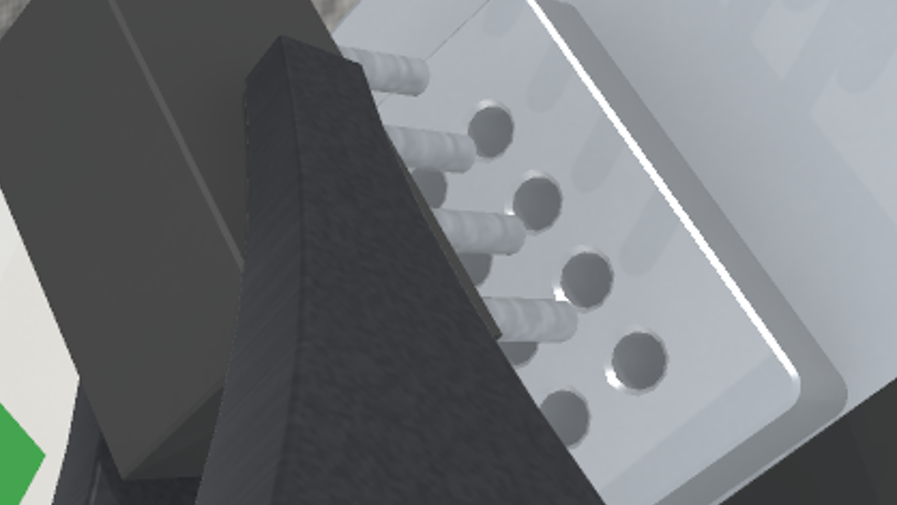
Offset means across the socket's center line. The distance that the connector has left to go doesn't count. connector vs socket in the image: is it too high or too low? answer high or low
high

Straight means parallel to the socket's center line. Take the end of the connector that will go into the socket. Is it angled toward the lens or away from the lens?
Toward the lens

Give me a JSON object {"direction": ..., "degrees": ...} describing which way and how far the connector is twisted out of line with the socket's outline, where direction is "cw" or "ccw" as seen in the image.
{"direction": "cw", "degrees": 2}

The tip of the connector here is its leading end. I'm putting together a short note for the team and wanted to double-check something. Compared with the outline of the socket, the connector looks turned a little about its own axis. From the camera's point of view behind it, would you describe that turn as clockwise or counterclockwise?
Clockwise

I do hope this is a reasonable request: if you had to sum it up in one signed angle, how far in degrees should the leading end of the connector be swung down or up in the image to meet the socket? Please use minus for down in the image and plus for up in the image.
-6°

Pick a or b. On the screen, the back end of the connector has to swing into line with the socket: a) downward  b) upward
b
